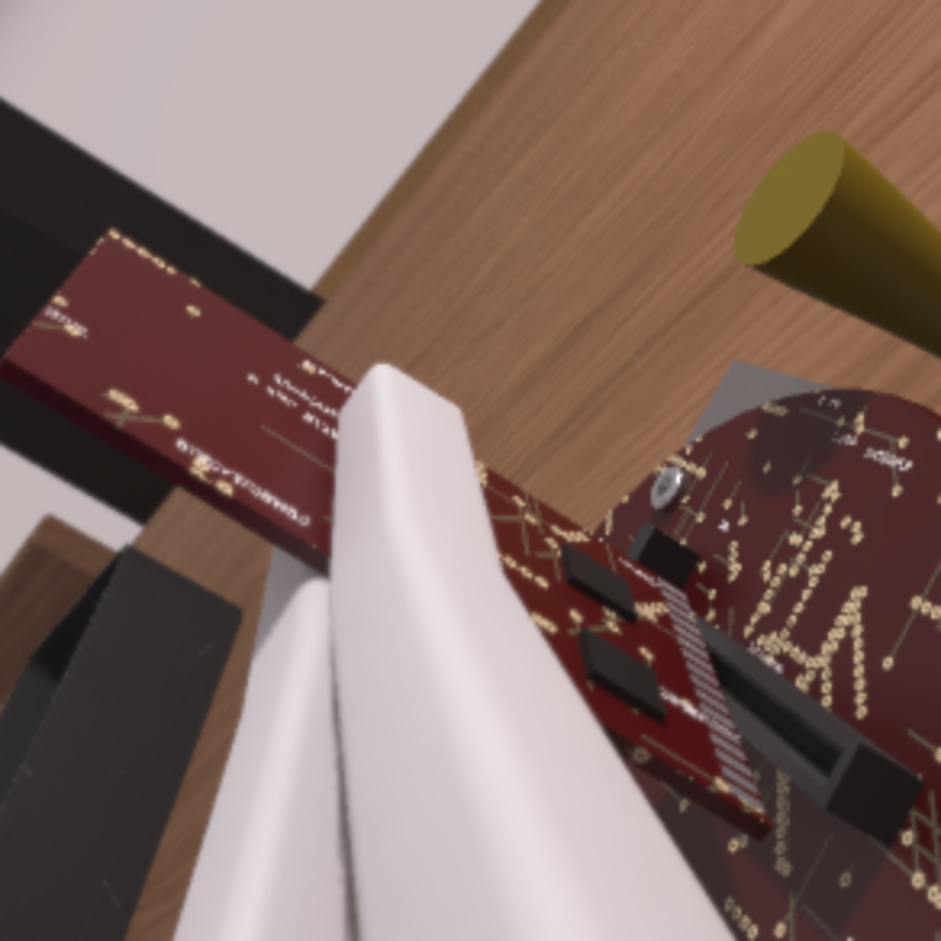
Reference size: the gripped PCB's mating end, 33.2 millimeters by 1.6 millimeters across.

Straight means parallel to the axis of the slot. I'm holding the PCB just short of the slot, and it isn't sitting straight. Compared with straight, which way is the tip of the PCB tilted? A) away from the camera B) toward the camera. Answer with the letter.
B
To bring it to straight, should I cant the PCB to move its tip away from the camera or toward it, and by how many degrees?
Tip away from the camera, 2°
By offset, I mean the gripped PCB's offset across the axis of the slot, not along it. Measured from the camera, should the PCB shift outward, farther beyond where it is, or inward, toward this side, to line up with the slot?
Outward
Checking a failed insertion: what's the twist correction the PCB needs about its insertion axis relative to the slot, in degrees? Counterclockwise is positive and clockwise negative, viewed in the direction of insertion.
19°
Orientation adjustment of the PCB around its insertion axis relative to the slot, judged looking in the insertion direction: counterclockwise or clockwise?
counterclockwise
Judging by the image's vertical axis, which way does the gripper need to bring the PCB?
Up
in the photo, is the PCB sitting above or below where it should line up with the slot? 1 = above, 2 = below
2
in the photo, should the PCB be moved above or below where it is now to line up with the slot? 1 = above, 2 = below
1
